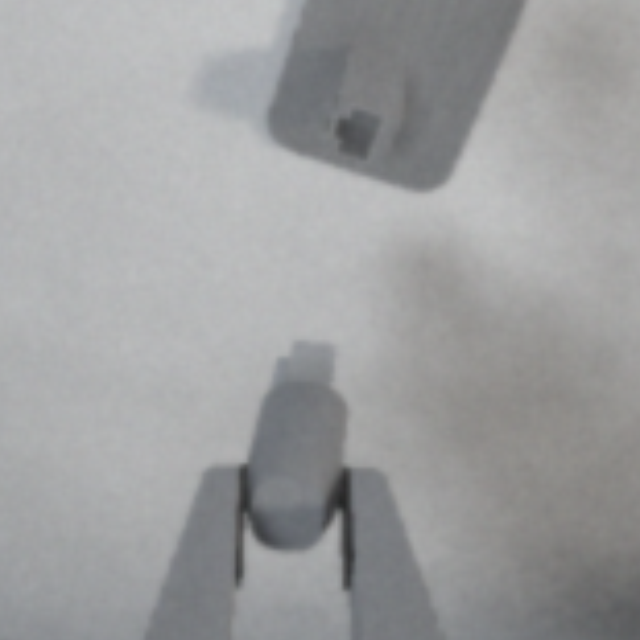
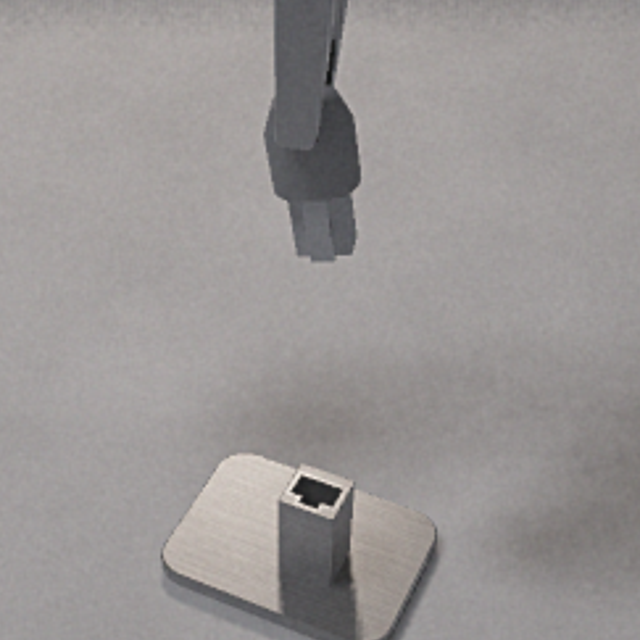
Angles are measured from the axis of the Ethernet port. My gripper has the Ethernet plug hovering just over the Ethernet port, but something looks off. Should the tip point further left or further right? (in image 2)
Further left.
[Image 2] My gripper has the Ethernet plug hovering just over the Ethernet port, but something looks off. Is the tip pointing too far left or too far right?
Too far right.
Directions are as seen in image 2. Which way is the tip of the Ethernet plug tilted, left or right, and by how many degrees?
Right, 9 degrees
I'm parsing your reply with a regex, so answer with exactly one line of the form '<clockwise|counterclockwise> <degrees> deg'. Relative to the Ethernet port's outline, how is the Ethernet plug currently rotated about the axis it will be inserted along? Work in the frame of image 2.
counterclockwise 14 deg
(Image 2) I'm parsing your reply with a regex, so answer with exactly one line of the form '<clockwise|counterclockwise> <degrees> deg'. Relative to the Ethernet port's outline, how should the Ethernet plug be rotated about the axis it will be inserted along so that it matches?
clockwise 14 deg
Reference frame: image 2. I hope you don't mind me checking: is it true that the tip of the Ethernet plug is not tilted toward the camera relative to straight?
No
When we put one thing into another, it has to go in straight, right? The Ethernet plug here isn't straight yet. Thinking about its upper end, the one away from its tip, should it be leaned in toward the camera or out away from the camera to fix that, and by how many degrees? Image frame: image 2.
In toward the camera, 3 degrees.
